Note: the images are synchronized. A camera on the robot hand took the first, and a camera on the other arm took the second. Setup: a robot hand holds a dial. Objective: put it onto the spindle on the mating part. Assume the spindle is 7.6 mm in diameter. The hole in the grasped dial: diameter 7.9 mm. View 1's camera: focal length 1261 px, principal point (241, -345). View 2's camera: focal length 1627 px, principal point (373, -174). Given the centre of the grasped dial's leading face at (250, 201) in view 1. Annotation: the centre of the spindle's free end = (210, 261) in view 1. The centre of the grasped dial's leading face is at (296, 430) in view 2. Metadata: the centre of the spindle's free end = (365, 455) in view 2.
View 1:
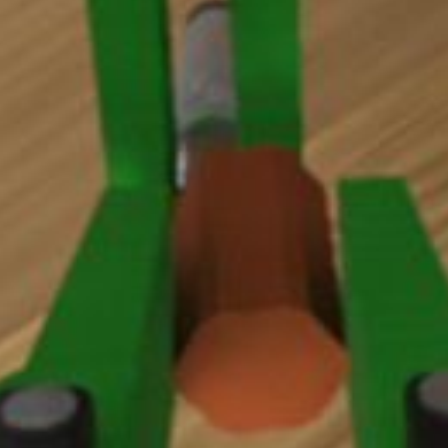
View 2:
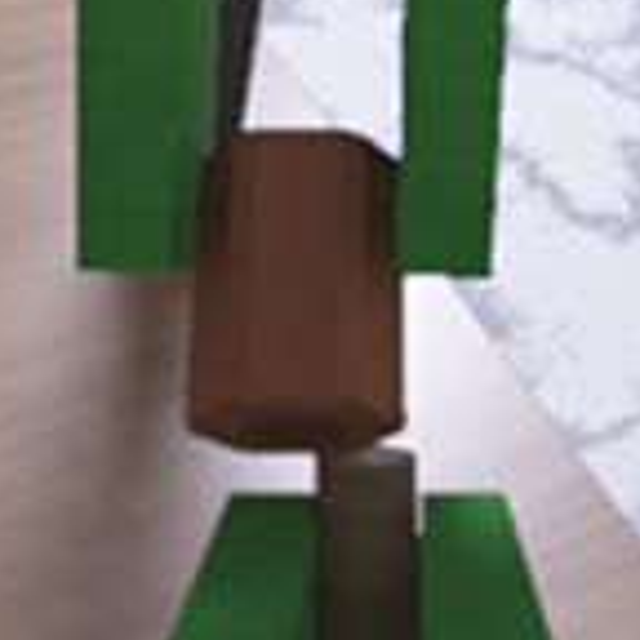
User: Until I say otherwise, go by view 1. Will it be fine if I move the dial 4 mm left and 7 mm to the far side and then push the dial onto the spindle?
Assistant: No. Swing the dial's rear end 26° to the near side, pivoting on its leading end. Then make that move, and slide it straight on.
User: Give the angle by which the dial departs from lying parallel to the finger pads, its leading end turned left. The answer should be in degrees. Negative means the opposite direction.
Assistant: 2
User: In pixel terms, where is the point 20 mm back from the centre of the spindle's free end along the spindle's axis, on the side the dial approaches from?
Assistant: (207, 350)
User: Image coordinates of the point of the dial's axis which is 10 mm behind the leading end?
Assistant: (255, 282)
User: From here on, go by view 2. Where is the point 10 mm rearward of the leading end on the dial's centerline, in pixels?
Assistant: (299, 289)
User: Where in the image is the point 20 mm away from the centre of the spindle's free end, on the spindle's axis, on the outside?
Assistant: (360, 178)
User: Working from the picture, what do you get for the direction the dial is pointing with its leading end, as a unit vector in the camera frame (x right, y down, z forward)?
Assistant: [0.00, 0.82, -0.57]
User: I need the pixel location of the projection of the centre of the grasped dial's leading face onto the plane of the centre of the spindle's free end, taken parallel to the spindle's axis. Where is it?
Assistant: (296, 478)
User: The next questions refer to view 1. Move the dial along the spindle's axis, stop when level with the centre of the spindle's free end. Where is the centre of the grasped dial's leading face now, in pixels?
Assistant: (249, 191)
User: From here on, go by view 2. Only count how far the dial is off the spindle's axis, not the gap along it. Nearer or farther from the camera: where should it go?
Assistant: farther
